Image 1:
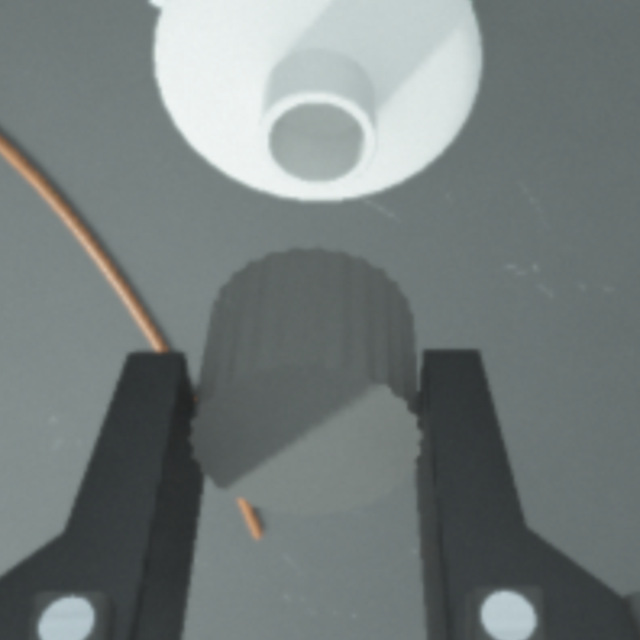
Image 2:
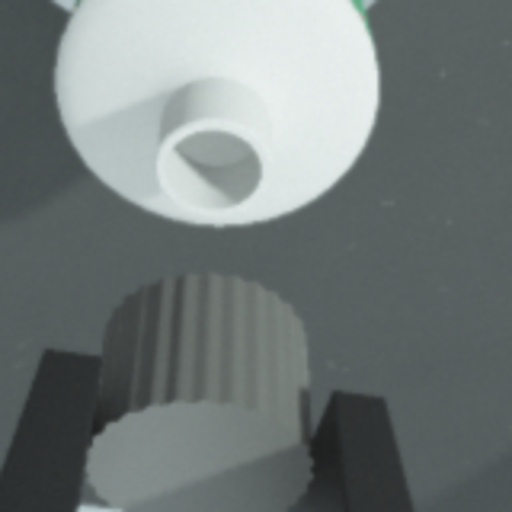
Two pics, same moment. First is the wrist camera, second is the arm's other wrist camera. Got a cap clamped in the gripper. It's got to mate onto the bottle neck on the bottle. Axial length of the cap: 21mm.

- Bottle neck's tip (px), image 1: (317, 143)
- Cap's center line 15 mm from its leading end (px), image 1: (308, 409)
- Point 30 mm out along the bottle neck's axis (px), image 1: (313, 258)
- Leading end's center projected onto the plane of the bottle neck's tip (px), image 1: (317, 147)
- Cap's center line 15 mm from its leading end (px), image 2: (201, 434)
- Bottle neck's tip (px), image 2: (213, 171)
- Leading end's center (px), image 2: (205, 345)
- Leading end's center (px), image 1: (312, 326)
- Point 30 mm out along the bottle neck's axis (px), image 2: (207, 285)
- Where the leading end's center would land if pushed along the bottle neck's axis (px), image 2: (214, 167)
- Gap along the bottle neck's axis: 4.3 cm
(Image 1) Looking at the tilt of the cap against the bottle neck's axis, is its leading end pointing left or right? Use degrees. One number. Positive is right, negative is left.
1
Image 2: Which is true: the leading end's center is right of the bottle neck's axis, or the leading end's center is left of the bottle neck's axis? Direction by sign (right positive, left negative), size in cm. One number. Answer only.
0.0
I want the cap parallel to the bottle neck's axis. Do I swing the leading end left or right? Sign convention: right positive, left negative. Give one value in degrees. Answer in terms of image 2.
0
